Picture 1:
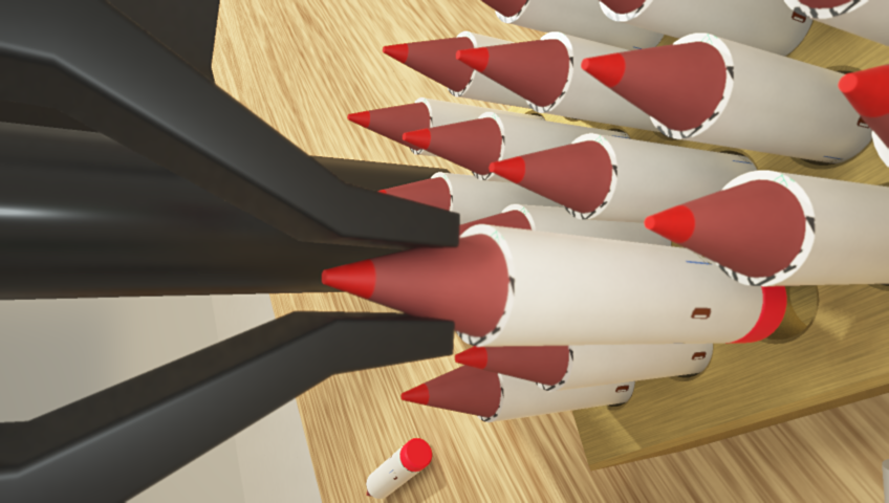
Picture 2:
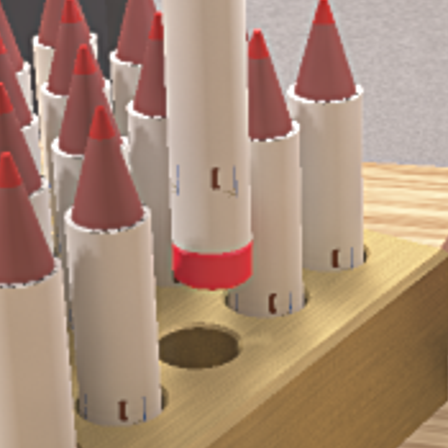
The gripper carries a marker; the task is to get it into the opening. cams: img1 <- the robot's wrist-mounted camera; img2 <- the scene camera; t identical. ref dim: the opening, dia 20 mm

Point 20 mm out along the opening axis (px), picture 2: (193, 267)
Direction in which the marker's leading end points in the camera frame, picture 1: [0.85, 0.07, 0.53]
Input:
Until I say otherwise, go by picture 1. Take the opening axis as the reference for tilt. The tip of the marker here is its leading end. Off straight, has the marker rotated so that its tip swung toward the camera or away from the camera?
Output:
Away from the camera
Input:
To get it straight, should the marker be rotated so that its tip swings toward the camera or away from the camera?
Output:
Toward the camera
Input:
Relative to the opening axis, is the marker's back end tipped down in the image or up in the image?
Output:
Up
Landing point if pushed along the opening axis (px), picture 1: (792, 297)
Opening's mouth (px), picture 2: (196, 345)
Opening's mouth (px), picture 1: (770, 296)
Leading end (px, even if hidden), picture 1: (745, 299)
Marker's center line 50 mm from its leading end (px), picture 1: (570, 289)
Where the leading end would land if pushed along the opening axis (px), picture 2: (215, 339)
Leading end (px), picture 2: (213, 276)
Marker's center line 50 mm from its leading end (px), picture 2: (205, 67)
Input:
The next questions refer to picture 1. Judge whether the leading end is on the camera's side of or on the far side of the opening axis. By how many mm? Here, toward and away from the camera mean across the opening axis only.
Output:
Camera's side, 5.0 mm
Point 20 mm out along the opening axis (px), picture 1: (714, 298)
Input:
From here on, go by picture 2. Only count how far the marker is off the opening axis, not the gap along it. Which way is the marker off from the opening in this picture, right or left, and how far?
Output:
Right, 4.5 mm
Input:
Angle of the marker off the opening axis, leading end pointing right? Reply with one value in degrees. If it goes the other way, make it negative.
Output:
-0.5
